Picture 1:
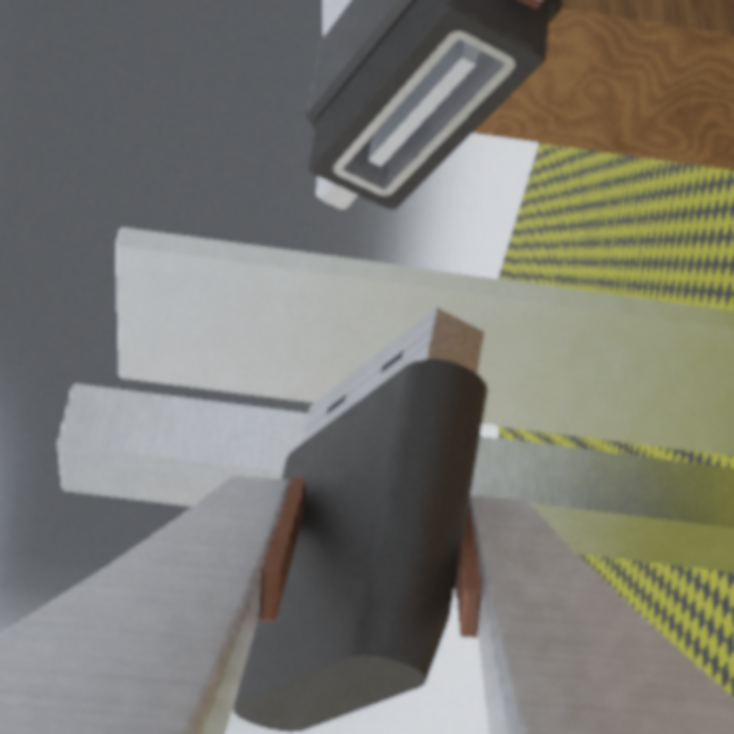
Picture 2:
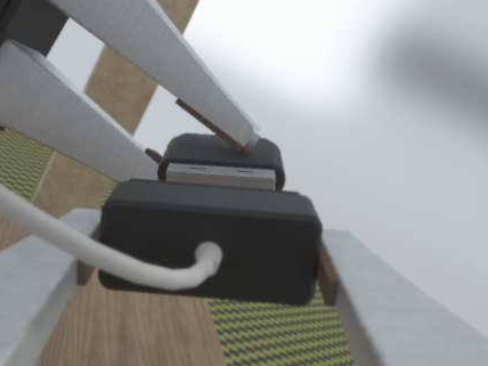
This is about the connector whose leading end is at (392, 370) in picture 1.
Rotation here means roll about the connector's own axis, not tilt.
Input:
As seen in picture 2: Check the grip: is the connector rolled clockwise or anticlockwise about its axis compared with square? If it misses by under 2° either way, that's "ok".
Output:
anticlockwise
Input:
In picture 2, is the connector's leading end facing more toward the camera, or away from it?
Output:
toward
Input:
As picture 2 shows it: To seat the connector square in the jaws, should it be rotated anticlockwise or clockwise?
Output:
clockwise
